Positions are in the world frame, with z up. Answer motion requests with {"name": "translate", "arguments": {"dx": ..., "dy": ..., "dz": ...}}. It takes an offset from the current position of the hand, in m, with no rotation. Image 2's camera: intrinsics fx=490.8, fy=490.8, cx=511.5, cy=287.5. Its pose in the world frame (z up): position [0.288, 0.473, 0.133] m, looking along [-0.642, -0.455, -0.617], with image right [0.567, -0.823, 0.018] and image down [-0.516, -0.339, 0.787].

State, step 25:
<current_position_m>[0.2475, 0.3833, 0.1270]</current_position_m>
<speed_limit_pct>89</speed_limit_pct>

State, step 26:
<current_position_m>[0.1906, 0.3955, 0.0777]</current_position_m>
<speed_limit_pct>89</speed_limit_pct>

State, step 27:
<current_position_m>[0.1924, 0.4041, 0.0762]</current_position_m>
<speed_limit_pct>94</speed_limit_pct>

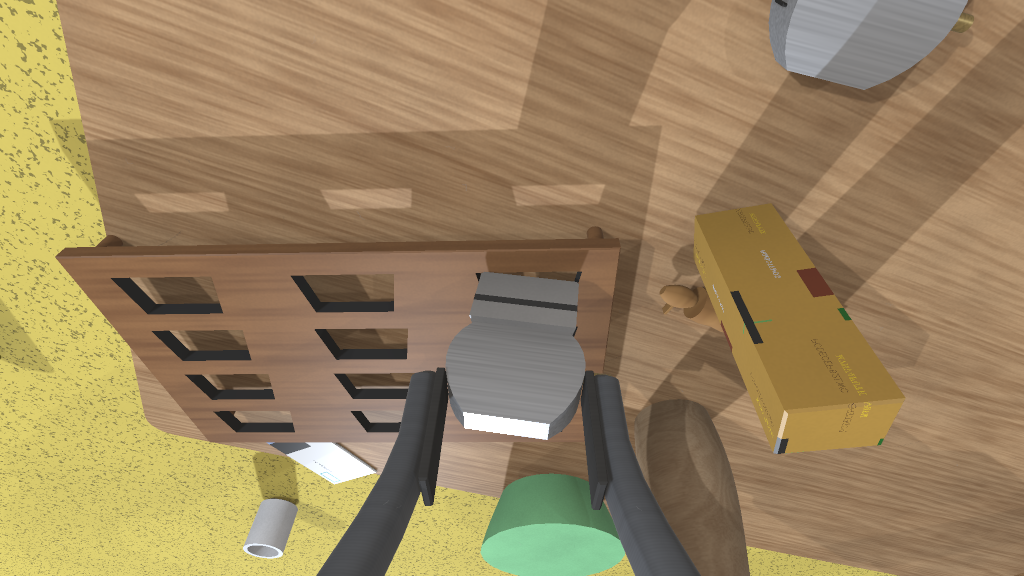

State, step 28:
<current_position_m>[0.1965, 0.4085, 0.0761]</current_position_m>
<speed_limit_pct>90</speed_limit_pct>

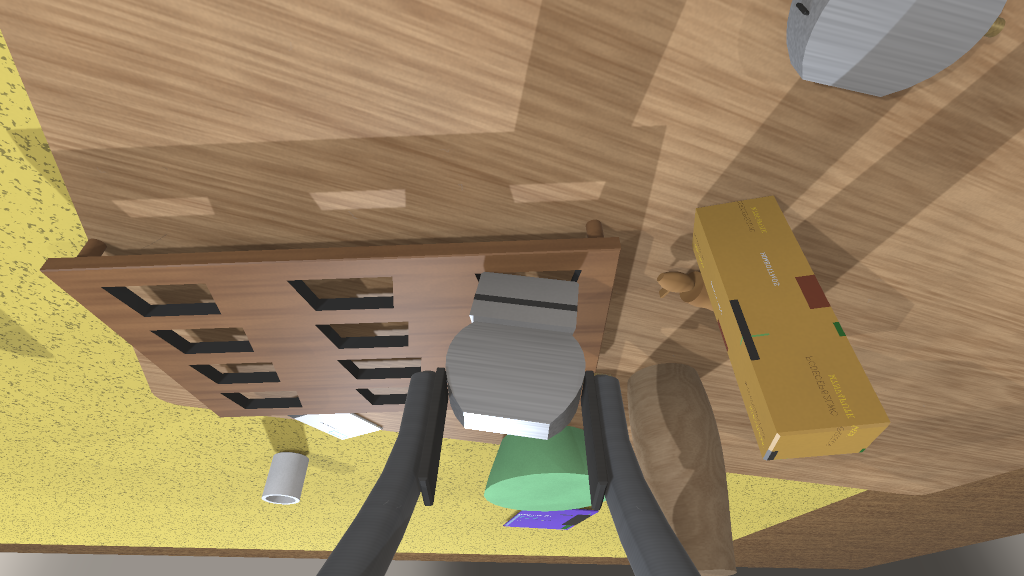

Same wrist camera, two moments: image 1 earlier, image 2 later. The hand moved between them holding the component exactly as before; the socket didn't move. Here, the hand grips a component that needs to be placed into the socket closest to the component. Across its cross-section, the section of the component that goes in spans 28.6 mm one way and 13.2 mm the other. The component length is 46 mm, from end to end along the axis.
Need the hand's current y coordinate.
0.4085 m
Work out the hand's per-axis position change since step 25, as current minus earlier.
[-0.0510, 0.0252, -0.0509]
